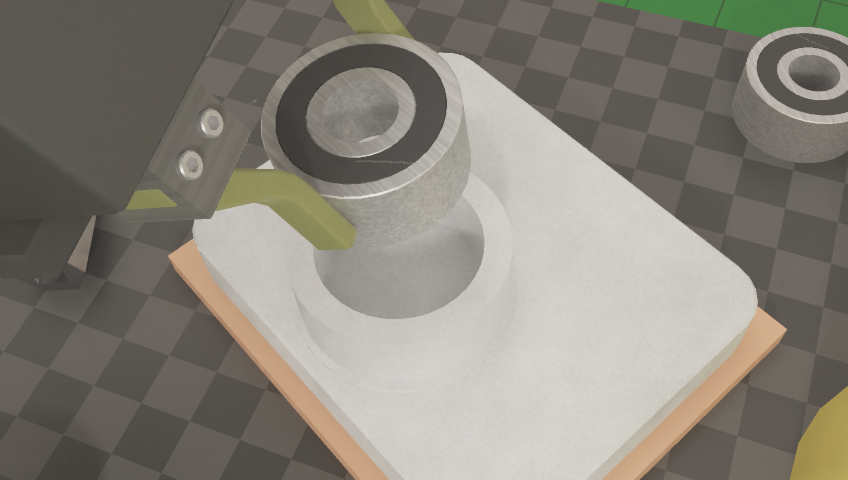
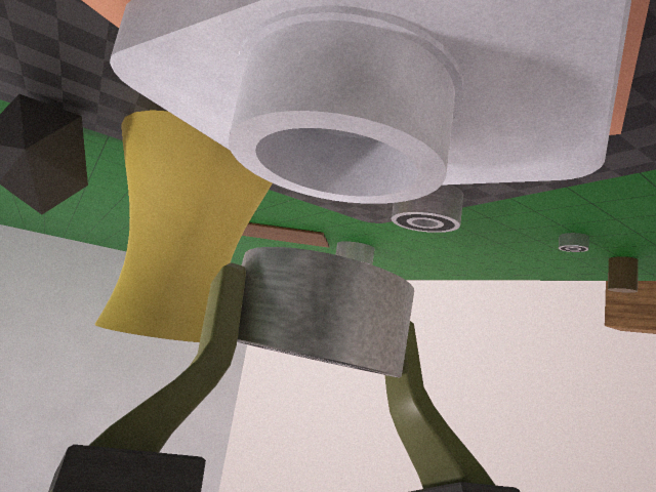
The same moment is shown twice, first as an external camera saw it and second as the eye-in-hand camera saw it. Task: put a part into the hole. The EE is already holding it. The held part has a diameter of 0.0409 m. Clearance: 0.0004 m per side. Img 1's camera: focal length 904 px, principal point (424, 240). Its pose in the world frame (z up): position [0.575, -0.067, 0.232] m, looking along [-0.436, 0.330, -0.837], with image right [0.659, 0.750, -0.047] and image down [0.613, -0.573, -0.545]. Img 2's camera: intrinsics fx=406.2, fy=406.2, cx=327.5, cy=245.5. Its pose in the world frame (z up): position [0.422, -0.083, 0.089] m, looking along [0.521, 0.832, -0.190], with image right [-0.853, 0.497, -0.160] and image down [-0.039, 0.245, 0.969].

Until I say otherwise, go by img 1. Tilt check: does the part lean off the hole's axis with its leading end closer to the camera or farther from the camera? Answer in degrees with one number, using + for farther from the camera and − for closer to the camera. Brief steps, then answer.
If it were straight, the part would be seen about 38° from end-on
It's seen about 35° from end-on
Its back end leans 38 - 35 = 3° closer to the camera, so its leading end points farther from the camera
So: 3
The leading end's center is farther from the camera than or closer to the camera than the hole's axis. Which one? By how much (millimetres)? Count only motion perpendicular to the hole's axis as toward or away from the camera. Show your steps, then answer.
Img 1: leading end at (377, 164), hole at (398, 242)
Img 2: leading end at (328, 276), hole at (335, 168)
Let g be the gap along the axis, d the offset away from img 1's camera, and s the offset to the right in img 1
s ≈ -2.3 mm
In img 1 it looks 17.5 mm out along the axis: 0.55 g + 0.84 d + 0.01 s = 17.5
In img 2 it looks 25.4 mm out along the axis: 0.93 g + 0.01 d + 0.37 s = 25.4
Solving: g = 28.2 mm, d = 2.4 mm
So: Farther, 2.4 mm
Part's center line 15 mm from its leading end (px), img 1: (364, 123)
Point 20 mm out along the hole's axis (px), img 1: (392, 194)
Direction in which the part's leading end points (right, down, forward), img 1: [0.13, 0.48, 0.87]
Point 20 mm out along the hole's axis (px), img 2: (323, 243)
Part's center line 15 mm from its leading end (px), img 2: (314, 339)
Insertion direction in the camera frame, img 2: [0.16, -0.97, 0.19]
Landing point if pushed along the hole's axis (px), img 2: (346, 166)
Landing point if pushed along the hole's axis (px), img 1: (387, 235)
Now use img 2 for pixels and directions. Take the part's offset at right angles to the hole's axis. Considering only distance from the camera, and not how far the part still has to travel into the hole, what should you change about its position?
Move it farther from the camera
